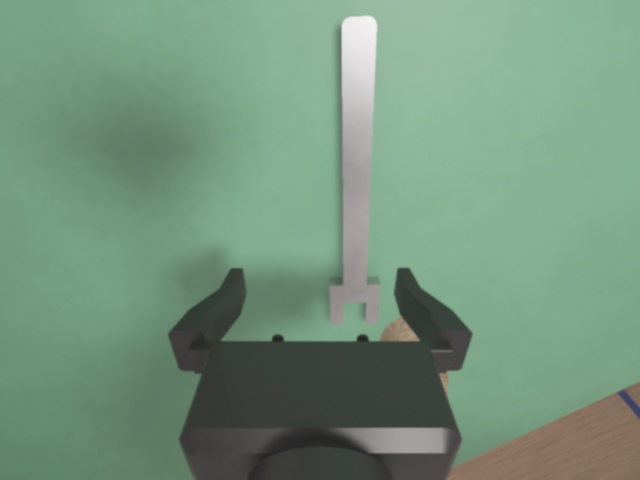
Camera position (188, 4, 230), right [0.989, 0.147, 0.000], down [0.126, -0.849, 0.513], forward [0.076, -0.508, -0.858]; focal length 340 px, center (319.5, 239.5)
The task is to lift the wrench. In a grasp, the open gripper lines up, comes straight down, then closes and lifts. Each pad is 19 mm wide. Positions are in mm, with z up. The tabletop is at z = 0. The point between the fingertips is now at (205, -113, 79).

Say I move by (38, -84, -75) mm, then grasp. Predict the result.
It swings in the fingers, since they grip too far from its center of mass.

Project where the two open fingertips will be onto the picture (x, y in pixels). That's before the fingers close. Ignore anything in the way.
(301, 309) and (396, 309)
